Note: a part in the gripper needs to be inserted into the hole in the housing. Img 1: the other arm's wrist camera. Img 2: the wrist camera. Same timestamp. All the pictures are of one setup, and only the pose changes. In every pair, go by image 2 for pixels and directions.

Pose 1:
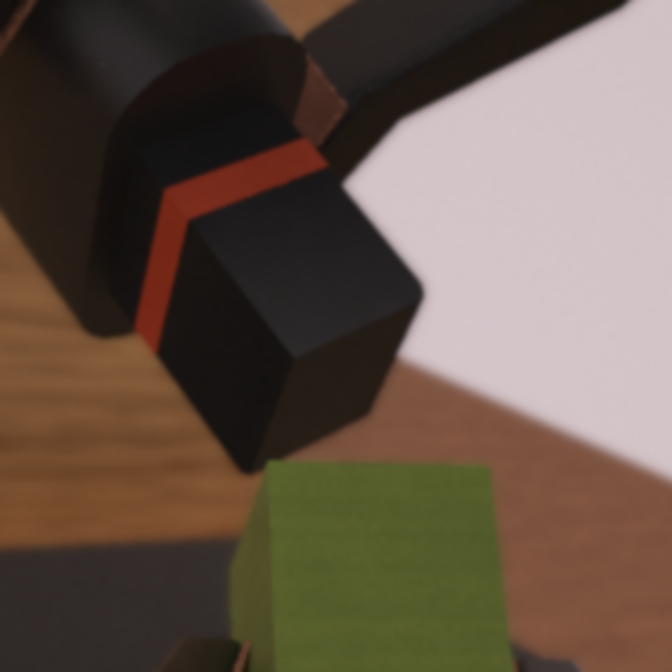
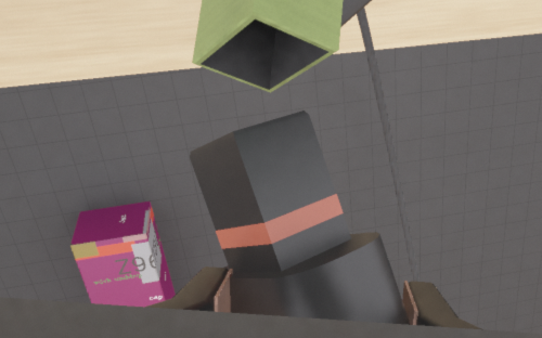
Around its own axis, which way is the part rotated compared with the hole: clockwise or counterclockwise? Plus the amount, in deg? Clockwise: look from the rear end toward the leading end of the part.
Counterclockwise, 5°
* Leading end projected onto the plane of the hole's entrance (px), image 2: [253, 64]
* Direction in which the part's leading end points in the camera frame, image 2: [-0.32, -0.94, -0.08]

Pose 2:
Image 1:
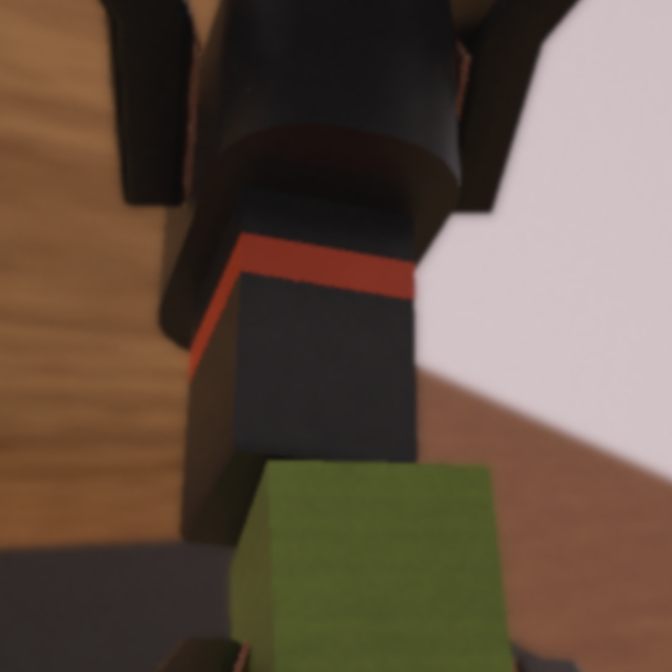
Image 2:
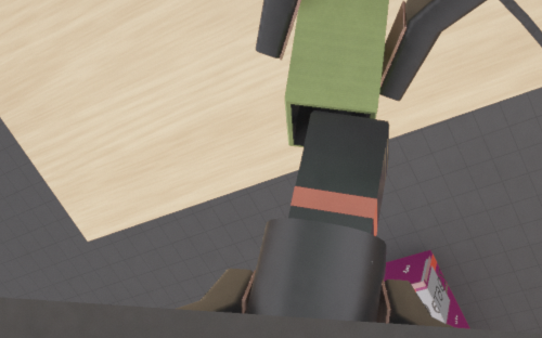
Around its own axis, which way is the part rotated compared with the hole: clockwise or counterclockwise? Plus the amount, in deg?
Counterclockwise, 6°
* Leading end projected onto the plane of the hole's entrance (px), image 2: [353, 133]
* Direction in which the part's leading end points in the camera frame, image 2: [0.17, -0.93, 0.31]
